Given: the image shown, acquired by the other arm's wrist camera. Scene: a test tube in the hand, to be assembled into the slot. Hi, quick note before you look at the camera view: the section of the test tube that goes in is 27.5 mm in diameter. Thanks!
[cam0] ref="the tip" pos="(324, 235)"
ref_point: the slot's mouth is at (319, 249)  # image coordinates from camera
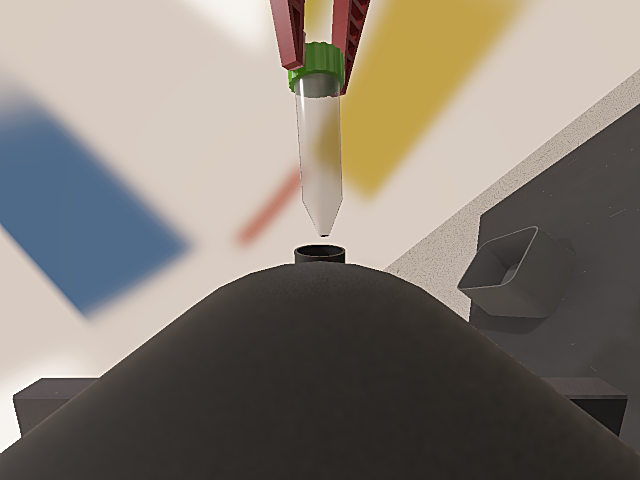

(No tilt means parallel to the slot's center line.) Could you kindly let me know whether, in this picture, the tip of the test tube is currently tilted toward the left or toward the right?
The tip is tilted toward the right.

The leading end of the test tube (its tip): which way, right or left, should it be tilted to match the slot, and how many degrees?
Left, 3°

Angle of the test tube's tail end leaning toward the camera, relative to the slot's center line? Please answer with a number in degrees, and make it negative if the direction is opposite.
0

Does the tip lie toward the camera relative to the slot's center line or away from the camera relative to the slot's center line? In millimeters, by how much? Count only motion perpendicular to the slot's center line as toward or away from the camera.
Unclear from this view: probably between 1.0 mm toward and 11.0 mm away. A closer look or another angle would help.

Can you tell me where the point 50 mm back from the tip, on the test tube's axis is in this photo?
(320, 161)

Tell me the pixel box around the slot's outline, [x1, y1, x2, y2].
[296, 244, 342, 256]

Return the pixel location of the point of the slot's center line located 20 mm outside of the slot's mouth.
(319, 220)

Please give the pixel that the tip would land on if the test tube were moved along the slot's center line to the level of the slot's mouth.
(324, 247)

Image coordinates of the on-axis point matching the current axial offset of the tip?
(319, 237)
